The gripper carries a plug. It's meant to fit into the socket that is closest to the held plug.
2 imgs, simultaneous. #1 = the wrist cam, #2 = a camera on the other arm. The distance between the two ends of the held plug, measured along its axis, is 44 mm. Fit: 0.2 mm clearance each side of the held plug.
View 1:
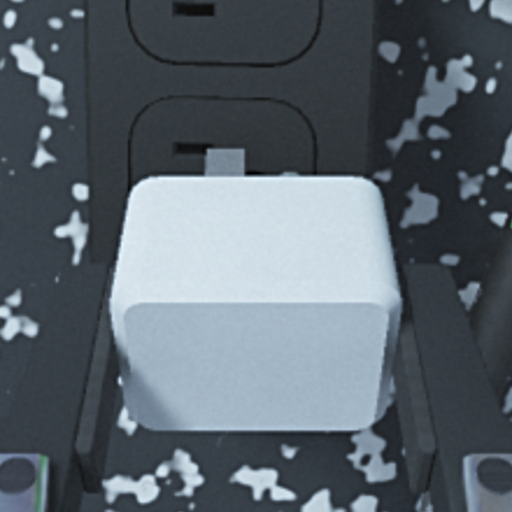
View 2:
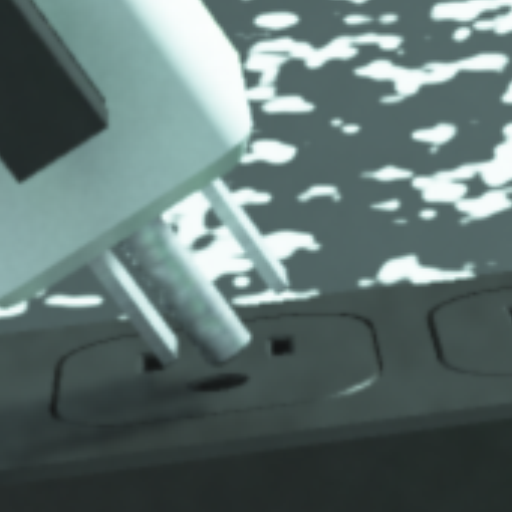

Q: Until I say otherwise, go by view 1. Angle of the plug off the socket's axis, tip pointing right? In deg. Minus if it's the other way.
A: -2
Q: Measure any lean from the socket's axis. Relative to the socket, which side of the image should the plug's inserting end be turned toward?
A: Right
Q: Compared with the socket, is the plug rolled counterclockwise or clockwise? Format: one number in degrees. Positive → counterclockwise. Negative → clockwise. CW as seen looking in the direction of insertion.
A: 1
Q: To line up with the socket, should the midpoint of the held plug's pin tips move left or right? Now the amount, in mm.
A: left, 6.4 mm
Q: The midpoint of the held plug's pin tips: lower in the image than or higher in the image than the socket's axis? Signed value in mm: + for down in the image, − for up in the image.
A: -1.6
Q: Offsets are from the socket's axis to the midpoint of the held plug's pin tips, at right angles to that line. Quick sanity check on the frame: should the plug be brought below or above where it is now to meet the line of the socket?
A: Below
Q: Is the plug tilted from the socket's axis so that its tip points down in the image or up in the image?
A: up
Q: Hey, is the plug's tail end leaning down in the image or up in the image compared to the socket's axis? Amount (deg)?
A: down, 27°
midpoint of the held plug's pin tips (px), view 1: (255, 181)
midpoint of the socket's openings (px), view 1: (221, 185)
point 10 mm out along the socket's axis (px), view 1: (216, 195)
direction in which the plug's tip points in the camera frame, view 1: [0.00, -0.64, 0.77]
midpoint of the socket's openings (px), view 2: (217, 366)
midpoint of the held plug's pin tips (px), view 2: (229, 335)
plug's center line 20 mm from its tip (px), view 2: (106, 168)
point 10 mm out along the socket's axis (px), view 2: (202, 268)
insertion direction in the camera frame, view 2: [0.07, 0.95, 0.31]
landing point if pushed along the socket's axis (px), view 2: (235, 381)
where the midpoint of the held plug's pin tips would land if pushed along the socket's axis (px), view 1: (257, 177)
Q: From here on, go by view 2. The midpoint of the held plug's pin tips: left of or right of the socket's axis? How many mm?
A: right, 1.6 mm
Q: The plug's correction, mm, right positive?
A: -1.6 mm
